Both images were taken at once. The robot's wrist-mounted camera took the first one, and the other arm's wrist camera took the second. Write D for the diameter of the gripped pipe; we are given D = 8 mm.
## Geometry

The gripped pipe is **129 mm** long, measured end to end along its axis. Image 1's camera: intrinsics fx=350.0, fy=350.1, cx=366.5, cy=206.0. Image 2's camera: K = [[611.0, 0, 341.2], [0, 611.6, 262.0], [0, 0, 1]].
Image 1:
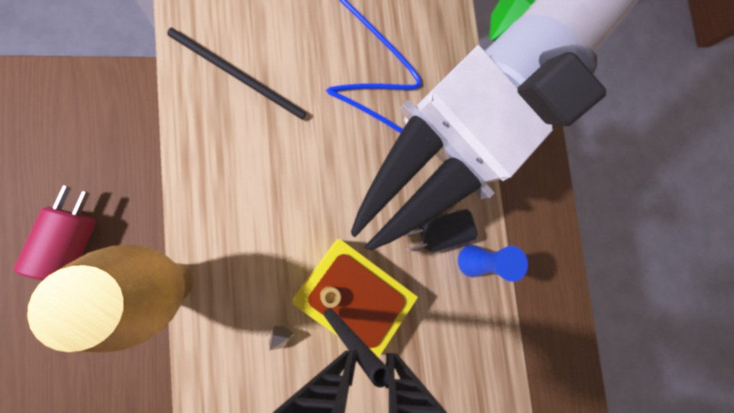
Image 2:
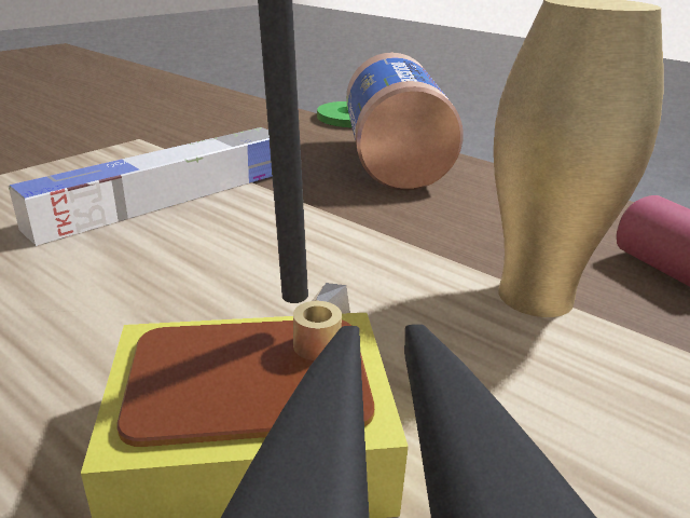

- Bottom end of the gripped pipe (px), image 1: [329, 313]
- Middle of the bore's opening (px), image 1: [330, 297]
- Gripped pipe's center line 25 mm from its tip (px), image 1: [334, 320]
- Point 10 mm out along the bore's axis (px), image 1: [332, 299]
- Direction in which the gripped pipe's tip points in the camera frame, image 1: [-0.25, 0.12, 0.96]
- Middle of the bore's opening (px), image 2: [317, 314]
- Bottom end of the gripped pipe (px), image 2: [295, 295]
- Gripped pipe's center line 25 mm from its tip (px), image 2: [290, 222]
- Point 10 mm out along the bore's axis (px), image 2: [317, 284]
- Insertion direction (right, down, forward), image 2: [-0.03, 0.87, 0.49]
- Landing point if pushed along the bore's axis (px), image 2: [295, 296]
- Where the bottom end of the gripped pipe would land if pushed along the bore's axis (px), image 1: [329, 313]

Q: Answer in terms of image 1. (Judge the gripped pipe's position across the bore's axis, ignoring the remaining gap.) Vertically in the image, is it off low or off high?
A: Low

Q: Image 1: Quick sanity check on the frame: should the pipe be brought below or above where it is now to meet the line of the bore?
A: Above

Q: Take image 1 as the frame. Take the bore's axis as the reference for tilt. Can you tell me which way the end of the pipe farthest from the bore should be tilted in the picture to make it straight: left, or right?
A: Left

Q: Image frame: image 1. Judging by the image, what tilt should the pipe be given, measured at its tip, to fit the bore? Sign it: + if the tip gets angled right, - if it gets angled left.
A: 4°

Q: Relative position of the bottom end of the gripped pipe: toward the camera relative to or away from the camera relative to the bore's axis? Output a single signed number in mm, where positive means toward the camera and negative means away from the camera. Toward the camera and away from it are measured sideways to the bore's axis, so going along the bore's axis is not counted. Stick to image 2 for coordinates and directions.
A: -9.2

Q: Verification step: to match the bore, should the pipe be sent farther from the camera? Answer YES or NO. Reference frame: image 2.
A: NO
